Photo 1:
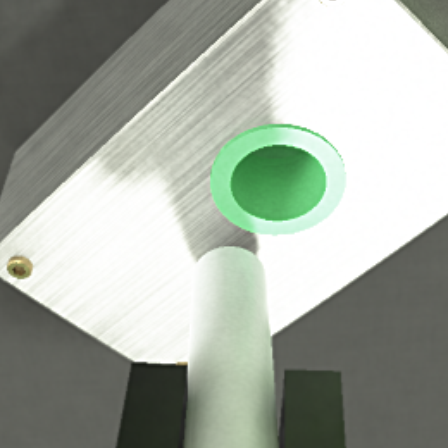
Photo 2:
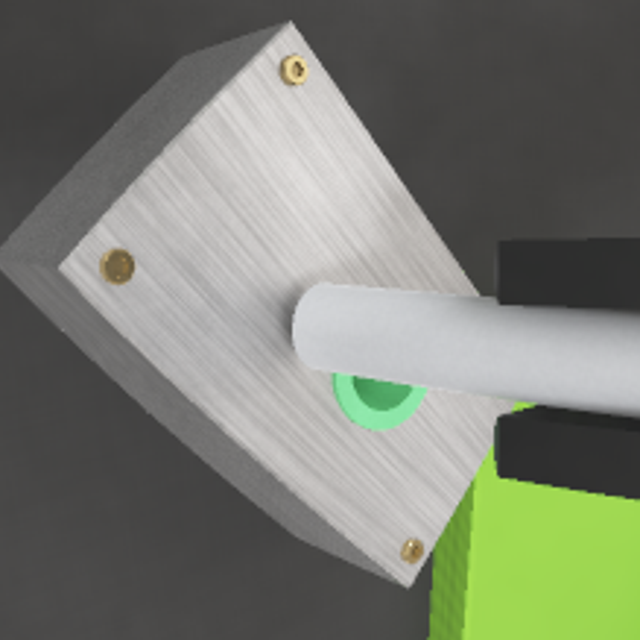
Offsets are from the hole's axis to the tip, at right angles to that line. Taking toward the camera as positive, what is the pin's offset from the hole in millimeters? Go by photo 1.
-16 mm
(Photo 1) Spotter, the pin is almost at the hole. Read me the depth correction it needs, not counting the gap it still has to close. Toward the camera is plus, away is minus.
+16 mm
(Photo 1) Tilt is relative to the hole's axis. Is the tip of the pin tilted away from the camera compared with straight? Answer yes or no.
yes
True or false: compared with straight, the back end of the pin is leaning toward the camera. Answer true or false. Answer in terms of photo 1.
true
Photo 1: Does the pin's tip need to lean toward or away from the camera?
It needs to lean toward the camera.
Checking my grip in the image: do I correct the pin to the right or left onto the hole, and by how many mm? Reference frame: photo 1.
Right, 8 mm
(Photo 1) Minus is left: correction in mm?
8 mm
